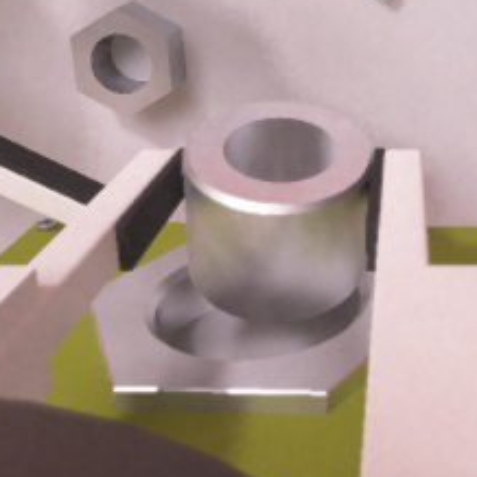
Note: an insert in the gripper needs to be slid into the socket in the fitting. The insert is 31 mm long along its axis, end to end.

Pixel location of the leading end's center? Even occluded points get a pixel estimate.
(278, 257)

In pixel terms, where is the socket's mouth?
(259, 295)

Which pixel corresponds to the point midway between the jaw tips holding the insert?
(282, 167)

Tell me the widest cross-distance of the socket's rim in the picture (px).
209 px

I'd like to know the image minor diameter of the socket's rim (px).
103 px

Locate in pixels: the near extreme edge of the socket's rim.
(261, 353)

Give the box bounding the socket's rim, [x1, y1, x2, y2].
[153, 248, 361, 354]

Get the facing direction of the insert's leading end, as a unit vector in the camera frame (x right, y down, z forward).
[-0.10, 0.84, 0.53]

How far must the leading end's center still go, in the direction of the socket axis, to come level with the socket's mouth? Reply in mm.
5.7 mm

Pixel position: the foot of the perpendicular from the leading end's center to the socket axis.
(258, 272)

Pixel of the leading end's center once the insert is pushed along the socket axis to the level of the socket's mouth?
(279, 279)

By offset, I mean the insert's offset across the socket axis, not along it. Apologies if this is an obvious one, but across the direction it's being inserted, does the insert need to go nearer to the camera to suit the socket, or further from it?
nearer

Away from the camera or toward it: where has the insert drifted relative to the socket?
Away from it

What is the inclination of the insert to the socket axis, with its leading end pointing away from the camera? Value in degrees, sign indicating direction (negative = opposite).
16

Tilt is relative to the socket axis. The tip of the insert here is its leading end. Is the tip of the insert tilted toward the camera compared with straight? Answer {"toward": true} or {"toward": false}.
{"toward": false}

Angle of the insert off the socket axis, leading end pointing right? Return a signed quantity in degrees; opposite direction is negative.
-3

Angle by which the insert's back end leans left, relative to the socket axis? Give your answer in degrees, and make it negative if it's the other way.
-3

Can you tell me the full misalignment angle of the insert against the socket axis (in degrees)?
16 degrees
